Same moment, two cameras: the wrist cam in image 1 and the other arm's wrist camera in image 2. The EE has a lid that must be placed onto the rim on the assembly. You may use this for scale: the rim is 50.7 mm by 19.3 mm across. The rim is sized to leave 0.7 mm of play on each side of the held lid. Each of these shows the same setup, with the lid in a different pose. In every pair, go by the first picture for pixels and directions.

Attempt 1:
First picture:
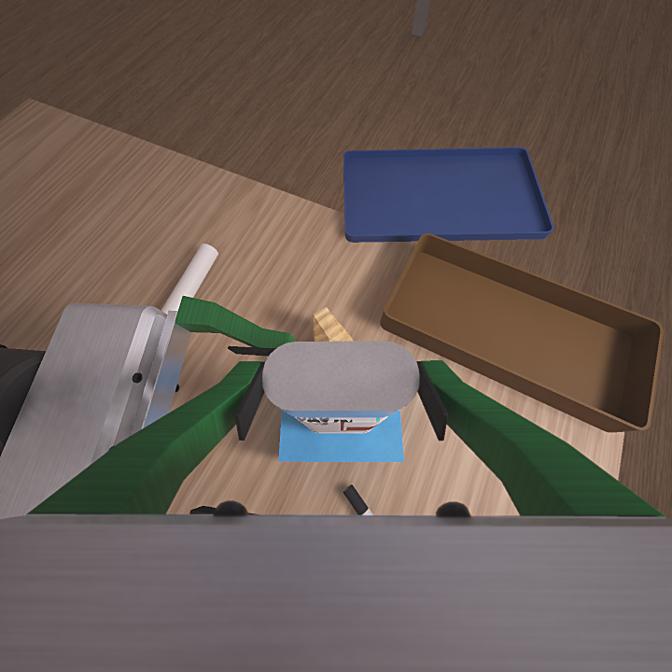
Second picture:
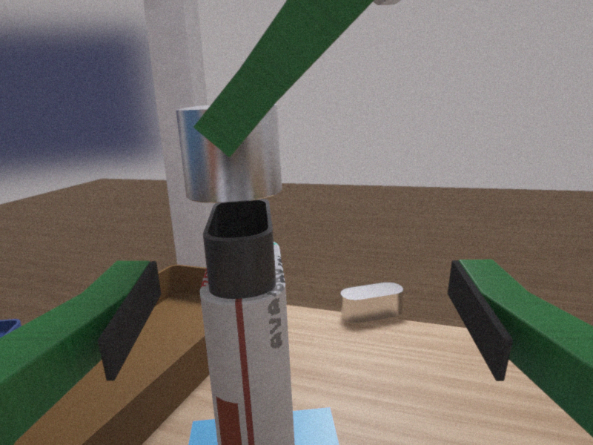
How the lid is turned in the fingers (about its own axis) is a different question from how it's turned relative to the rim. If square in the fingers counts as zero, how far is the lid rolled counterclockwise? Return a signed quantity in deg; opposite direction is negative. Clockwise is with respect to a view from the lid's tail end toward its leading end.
0
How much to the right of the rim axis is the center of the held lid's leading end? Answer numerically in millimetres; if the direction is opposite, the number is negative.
0.0
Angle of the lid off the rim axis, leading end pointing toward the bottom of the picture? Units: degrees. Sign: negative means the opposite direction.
0
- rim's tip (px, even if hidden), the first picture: (340, 391)
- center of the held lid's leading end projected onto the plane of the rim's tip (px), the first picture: (340, 391)
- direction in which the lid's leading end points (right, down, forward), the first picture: [0.02, 0.36, 0.93]
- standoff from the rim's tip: 10.9 mm

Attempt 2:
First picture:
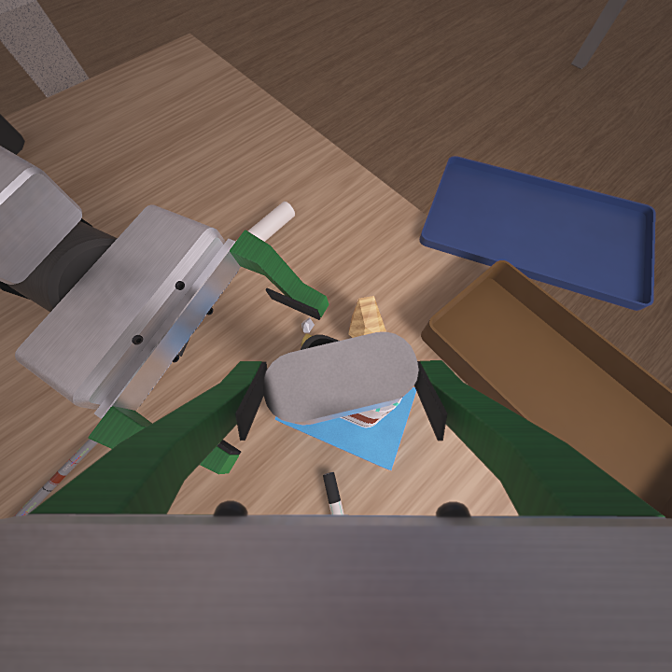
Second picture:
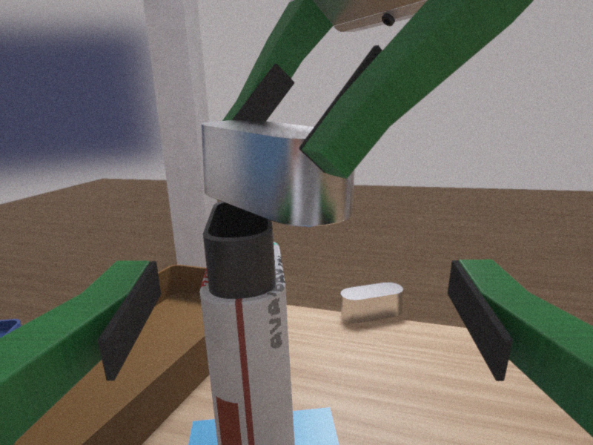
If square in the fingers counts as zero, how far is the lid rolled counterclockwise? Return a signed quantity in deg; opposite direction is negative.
13
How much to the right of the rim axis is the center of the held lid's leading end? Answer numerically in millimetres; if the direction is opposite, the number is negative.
-4.2
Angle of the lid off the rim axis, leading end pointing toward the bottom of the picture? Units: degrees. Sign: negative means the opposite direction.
-3
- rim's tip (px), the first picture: (351, 366)
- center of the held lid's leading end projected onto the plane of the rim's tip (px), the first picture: (342, 387)
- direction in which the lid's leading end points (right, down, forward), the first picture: [0.07, 0.32, 0.95]
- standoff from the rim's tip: 4.0 mm

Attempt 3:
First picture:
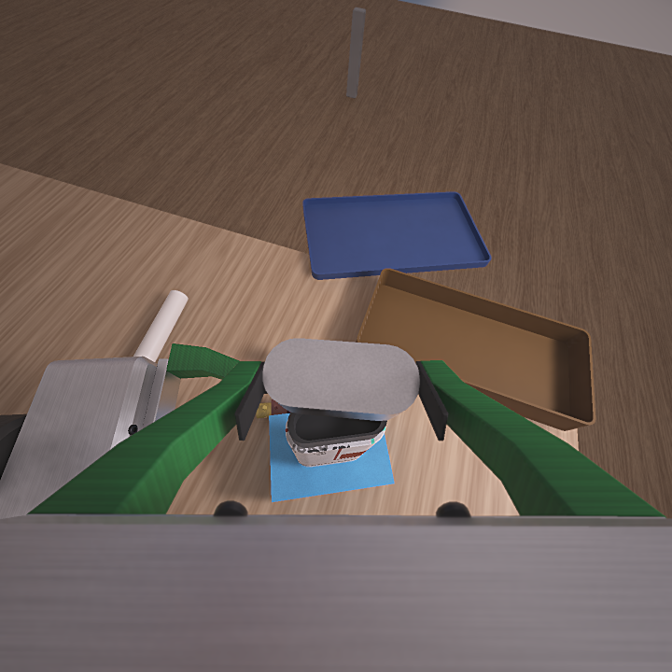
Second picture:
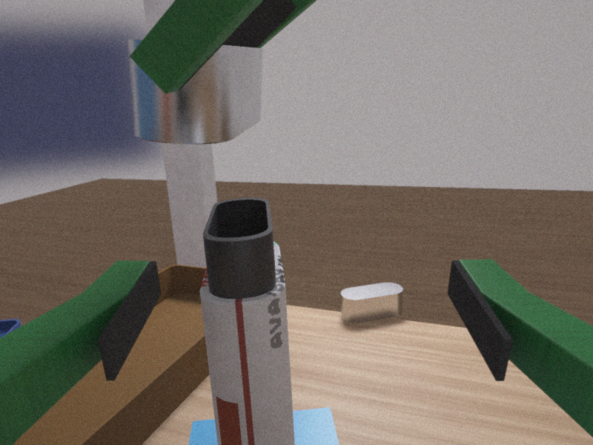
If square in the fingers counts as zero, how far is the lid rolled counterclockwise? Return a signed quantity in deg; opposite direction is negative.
-5
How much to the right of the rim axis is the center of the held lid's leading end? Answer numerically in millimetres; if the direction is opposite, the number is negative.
-0.7
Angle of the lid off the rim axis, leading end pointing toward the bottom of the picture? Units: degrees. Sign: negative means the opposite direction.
-6
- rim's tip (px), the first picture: (338, 419)
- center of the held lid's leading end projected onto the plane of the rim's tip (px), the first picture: (336, 403)
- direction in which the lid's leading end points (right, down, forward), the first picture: [0.02, 0.36, 0.93]
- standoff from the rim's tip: 27.9 mm

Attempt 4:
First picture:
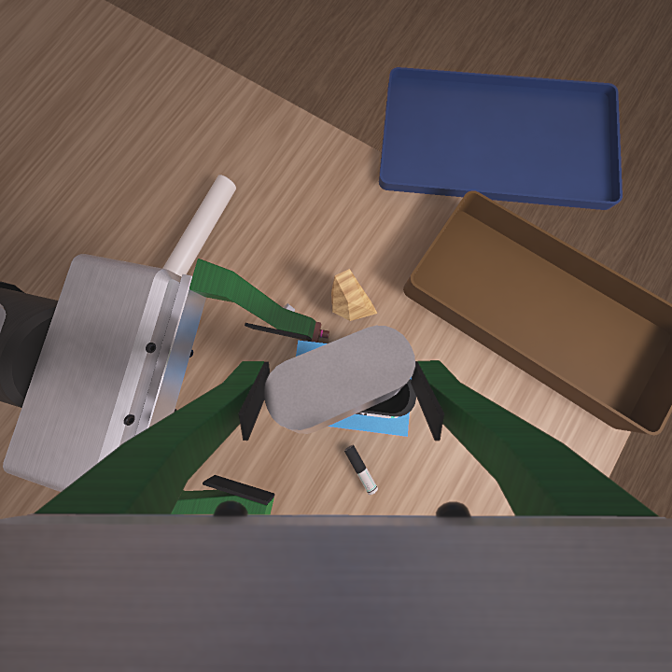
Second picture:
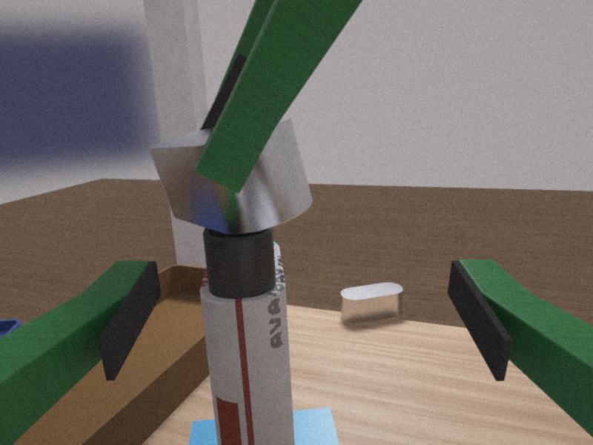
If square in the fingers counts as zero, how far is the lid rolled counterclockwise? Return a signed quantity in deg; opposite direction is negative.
23
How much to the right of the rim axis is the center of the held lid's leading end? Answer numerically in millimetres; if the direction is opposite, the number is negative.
-8.4
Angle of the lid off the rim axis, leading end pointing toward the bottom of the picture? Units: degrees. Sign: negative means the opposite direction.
12
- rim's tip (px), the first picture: (359, 389)
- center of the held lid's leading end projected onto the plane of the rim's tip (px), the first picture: (340, 386)
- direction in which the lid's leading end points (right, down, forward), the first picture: [0.02, 0.36, 0.93]
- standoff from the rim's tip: 4.4 mm

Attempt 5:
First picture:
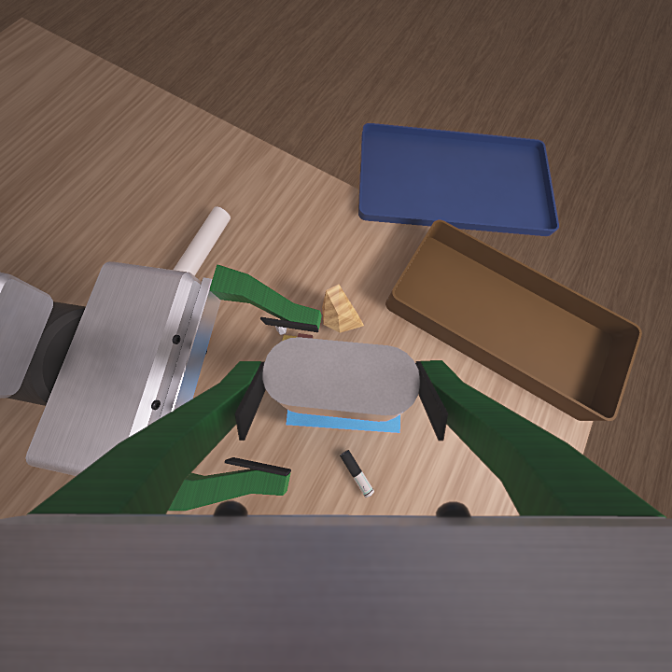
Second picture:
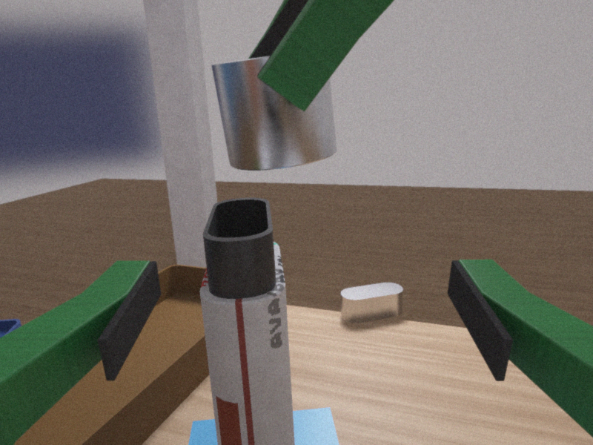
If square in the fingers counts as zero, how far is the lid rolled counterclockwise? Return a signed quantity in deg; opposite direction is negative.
-6
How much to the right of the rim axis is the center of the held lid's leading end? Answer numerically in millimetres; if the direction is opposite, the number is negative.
-14.2
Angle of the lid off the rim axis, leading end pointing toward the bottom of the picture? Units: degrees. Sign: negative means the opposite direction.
5
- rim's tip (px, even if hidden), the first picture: (364, 367)
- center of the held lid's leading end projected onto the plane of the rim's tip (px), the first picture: (337, 392)
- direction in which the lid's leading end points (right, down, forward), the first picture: [0.02, 0.36, 0.93]
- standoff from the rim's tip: 23.0 mm

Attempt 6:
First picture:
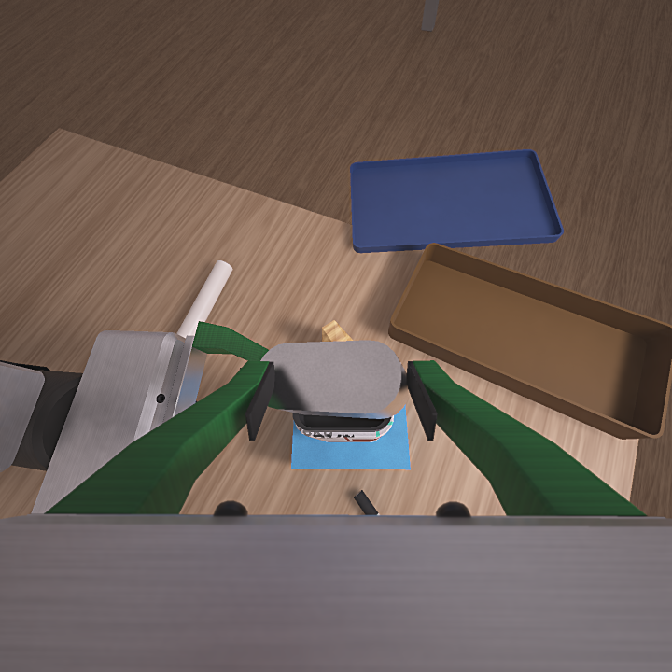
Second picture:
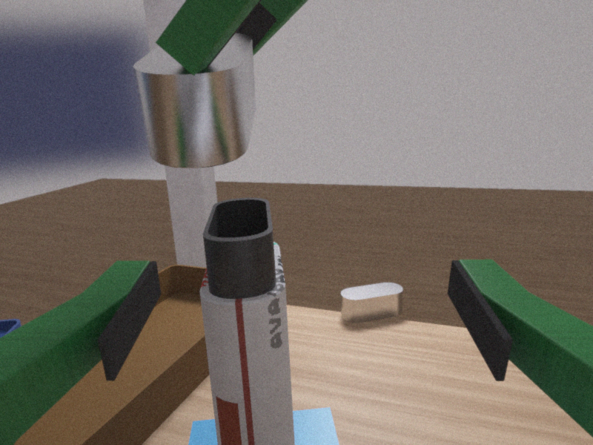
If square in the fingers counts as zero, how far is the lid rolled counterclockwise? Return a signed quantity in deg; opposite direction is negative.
-5
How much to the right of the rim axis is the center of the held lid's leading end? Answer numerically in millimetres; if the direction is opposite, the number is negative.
1.8
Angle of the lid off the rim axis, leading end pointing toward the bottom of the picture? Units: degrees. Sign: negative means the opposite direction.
-1
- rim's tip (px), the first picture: (341, 410)
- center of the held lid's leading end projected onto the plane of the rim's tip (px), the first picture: (344, 396)
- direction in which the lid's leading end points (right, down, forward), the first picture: [0.34, 0.32, 0.88]
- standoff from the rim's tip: 27.1 mm
